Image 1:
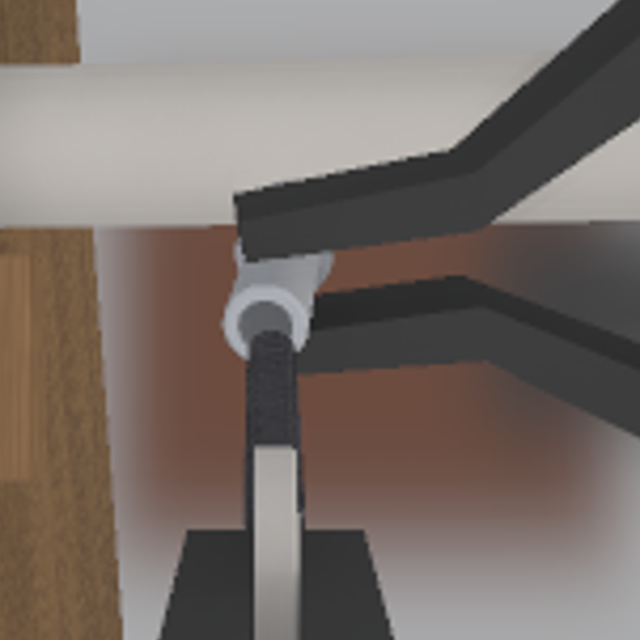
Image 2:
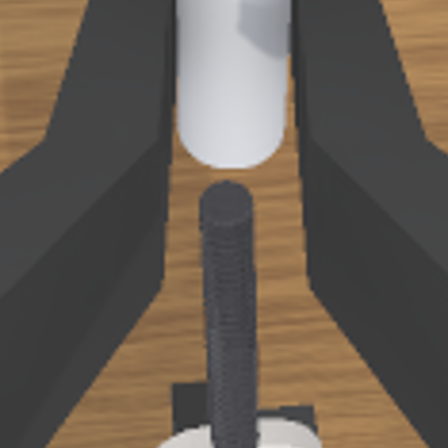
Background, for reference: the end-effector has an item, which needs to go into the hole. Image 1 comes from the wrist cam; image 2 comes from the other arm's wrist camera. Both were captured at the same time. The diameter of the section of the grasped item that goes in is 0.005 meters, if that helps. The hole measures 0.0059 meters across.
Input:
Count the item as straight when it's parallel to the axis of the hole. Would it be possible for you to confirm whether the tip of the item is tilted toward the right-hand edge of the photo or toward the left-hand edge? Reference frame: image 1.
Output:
It is tilted toward the left-hand edge.
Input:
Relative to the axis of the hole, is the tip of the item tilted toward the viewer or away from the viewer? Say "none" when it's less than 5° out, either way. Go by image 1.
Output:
none
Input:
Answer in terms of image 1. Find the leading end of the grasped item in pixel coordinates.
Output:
(271, 350)
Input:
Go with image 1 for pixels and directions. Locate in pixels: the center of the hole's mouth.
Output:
(265, 326)
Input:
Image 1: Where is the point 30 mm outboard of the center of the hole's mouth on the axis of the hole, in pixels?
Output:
(232, 455)
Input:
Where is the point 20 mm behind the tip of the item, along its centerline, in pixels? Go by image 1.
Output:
(273, 445)
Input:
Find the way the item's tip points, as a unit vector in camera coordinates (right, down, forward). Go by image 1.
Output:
[-0.02, -0.34, 0.94]
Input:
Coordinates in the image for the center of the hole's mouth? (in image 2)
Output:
(231, 127)
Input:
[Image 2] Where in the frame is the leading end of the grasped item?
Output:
(226, 200)
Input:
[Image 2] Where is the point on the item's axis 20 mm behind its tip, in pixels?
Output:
(232, 353)
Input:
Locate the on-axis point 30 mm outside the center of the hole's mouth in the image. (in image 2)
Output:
(226, 334)
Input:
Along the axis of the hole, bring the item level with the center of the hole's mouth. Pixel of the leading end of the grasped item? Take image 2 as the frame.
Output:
(227, 140)
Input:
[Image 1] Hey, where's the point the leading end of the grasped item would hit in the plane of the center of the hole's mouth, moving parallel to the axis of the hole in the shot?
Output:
(278, 323)
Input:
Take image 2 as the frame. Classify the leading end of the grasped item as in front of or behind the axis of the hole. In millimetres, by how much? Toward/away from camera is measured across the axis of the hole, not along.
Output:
In front, 1.4 mm
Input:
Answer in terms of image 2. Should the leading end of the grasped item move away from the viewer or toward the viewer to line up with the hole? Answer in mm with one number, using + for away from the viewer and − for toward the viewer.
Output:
1.4
